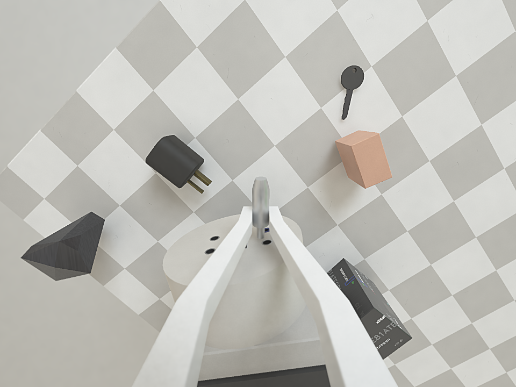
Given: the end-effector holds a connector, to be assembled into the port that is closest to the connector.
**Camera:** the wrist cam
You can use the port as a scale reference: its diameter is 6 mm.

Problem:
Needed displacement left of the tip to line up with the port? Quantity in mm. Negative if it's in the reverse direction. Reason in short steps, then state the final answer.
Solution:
Tip at (260, 237), port at (267, 242)
Gap along the axis ≈ 2.1 mm
Pushed straight in, it lands at (261, 240)
Its miss has a component of 5.6 px left
Scale that way ≈ 1.45 px/mm
Offset = 5.6 / 1.45 = 3.9 mm
So: -3.9
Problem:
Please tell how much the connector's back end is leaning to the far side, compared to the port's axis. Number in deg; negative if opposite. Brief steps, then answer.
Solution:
Tip at (260, 237)
30 mm back along its center line: (260, 198)
If it were straight, that would be at (252, 197)
The difference has a component of 1.6 px to the near side
At about 0.48 px/mm, that's 1.6 / 0.48 = 3.3 mm
Its back end leans asin(3.3 / 30) = 6° that way, so its tip points to the far side
So: -6
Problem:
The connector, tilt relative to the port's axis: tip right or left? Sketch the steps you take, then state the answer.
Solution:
Tip at (260, 237)
30 mm back along its center line: (260, 198)
If it were straight, that would be at (252, 197)
The difference has a component of 7.6 px right
At about 1.53 px/mm, that's 7.6 / 1.53 = 5.0 mm
Its back end leans asin(5.0 / 30) = 10° that way, so its tip points left
So: Left
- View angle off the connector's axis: 57 degrees
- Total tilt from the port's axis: 11 degrees
